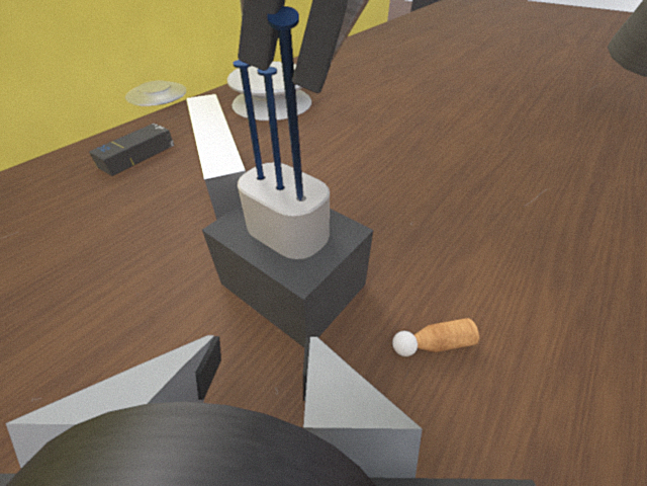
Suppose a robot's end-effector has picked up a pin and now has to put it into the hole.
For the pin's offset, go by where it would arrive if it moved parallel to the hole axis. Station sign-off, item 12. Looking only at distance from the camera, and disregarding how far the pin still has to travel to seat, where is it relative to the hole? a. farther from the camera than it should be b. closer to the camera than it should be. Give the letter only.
b

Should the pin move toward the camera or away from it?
away

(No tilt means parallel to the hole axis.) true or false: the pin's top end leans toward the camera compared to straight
true

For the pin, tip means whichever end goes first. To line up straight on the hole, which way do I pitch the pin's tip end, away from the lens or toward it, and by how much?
Toward the lens, 20°

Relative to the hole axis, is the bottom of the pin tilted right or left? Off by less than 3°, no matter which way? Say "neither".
neither

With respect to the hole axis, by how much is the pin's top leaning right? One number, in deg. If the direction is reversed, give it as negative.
-1

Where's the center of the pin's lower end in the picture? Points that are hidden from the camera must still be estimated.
(300, 200)

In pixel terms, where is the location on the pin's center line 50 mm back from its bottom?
(291, 106)

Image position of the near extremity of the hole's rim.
(301, 201)

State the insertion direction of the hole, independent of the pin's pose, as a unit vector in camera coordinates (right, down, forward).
[0.00, 0.70, 0.72]

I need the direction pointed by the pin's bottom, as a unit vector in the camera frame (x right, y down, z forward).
[-0.01, 0.41, 0.91]

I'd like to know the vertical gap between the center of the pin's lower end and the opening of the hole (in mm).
1.2 mm

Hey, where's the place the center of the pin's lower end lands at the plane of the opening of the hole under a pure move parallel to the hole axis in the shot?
(300, 203)

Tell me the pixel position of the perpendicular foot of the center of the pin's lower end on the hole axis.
(301, 196)
